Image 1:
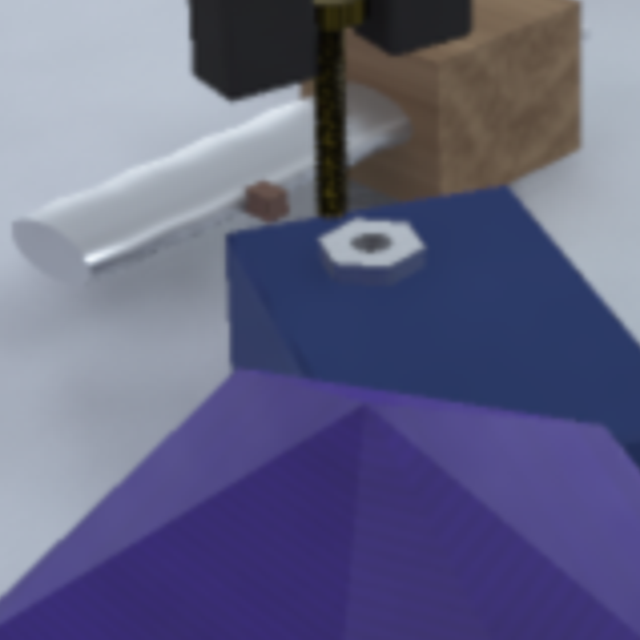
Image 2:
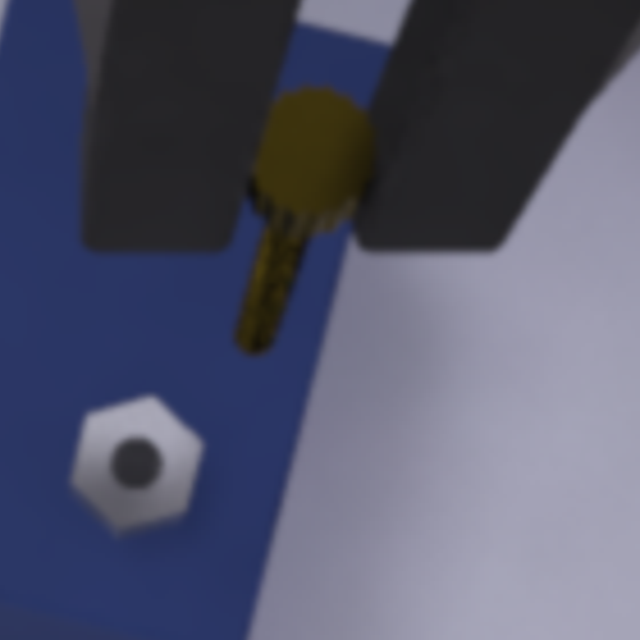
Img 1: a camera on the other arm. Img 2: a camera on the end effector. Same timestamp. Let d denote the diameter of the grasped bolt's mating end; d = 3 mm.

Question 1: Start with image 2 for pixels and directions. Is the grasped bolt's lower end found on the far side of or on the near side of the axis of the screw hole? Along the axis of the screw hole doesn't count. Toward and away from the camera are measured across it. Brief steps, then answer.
Image 2: tip at (254, 336), screw hole at (136, 462)
Image 1: tip at (331, 212), screw hole at (371, 242)
Let g be the gap along the axis, d the offset away from image 2's camera, and s the offset to the right in image 2
s ≈ 5.5 mm
In image 2 it looks 9.3 mm out along the axis: 0.38 g + 0.92 d - 0.05 s = 9.3
In image 1 it looks 2.7 mm out along the axis: 0.89 g - 0.45 d - 0.12 s = 2.7
Solving: g = 7.5 mm, d = 7.3 mm
=> Far side
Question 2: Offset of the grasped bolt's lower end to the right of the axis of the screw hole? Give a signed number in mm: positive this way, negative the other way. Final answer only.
5.5
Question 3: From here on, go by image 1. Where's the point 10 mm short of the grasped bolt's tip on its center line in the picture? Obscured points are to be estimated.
(330, 108)
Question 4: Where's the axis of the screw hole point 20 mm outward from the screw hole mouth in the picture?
(366, 42)
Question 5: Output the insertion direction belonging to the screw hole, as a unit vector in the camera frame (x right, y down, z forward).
[0.01, 0.94, 0.33]
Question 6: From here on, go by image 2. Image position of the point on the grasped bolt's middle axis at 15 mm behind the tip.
(293, 212)
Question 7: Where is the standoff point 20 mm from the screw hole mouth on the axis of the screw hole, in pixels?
(166, 328)
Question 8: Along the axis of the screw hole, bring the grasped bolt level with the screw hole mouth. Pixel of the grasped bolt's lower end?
(237, 386)
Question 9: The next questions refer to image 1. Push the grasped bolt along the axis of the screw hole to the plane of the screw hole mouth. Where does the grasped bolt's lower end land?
(334, 288)
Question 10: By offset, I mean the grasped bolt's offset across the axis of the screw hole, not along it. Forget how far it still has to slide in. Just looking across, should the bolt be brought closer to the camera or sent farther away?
farther away
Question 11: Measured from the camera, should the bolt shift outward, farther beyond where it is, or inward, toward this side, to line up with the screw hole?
Outward
